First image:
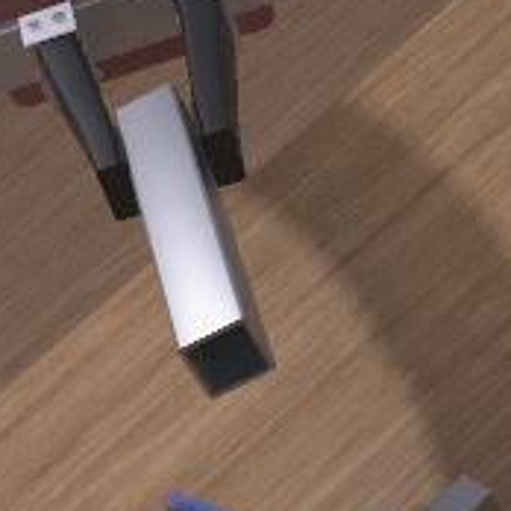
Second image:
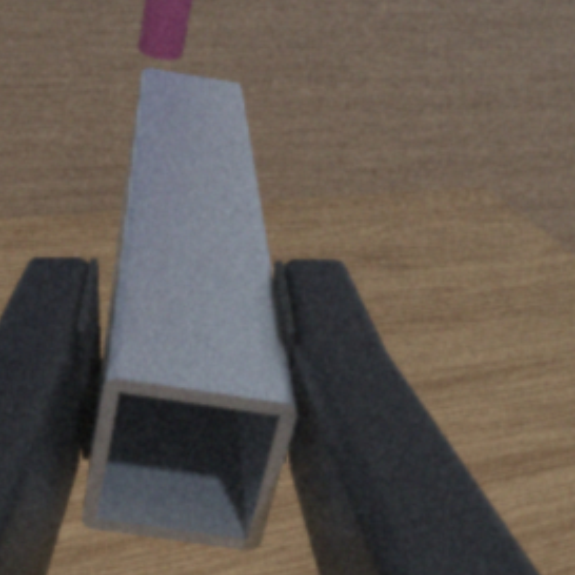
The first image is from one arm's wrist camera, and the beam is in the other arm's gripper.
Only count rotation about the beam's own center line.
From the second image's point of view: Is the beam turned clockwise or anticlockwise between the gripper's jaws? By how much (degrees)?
clockwise, 10°
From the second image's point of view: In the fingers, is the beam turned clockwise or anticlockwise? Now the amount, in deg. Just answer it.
clockwise, 10°
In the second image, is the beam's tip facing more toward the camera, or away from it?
away
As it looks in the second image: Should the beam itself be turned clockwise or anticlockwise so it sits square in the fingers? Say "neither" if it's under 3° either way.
anticlockwise
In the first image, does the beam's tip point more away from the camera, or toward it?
toward
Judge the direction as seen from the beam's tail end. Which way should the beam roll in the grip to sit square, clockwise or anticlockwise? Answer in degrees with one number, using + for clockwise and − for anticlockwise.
-10
